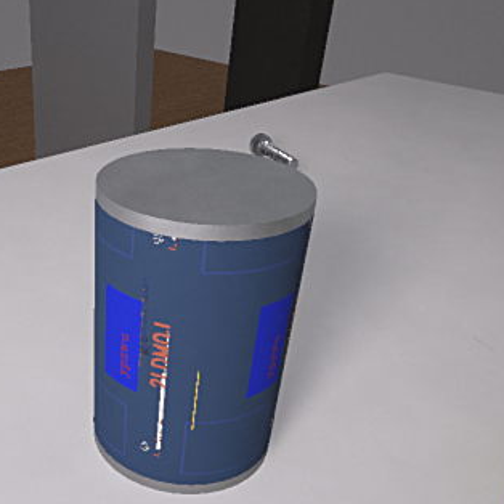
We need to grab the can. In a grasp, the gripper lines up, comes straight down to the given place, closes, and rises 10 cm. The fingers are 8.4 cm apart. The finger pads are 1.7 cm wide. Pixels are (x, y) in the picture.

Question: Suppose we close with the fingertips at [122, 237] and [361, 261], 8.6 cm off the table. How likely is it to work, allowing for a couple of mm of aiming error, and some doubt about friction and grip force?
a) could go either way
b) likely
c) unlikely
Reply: c
